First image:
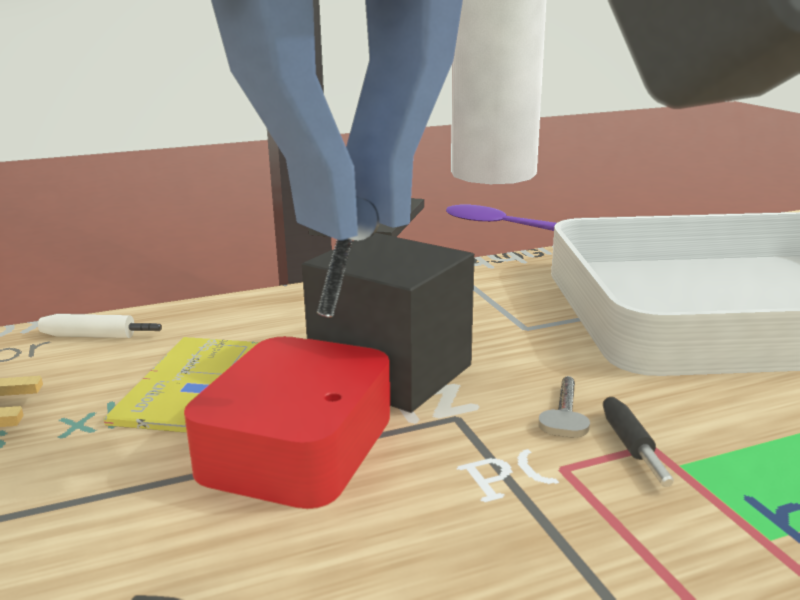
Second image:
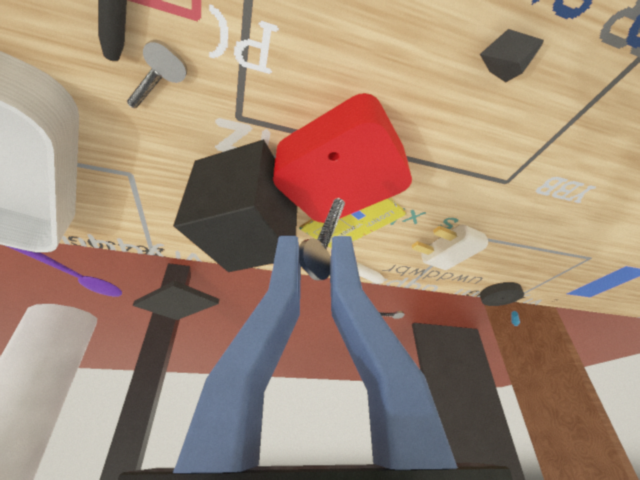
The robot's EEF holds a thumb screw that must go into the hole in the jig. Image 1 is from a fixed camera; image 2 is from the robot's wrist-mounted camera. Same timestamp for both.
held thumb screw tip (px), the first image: (325, 314)
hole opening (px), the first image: (333, 396)
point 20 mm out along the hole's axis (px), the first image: (330, 339)
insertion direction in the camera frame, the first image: [0.01, 0.92, 0.39]
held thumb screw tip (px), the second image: (339, 202)
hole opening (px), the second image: (333, 156)
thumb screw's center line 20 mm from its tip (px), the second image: (324, 238)
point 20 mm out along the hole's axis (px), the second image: (335, 187)
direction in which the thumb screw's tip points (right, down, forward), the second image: [0.33, -0.77, 0.56]
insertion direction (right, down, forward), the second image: [-0.01, -0.82, 0.58]
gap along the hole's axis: 28.7 mm
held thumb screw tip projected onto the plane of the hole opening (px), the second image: (336, 156)
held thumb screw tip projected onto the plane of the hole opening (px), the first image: (329, 398)

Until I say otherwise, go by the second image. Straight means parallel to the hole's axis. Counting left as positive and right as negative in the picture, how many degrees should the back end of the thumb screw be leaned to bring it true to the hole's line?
-20°

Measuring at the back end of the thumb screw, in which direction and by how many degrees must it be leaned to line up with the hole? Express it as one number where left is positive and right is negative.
-20°

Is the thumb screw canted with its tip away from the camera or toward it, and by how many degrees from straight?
Tip away from the camera, 3°
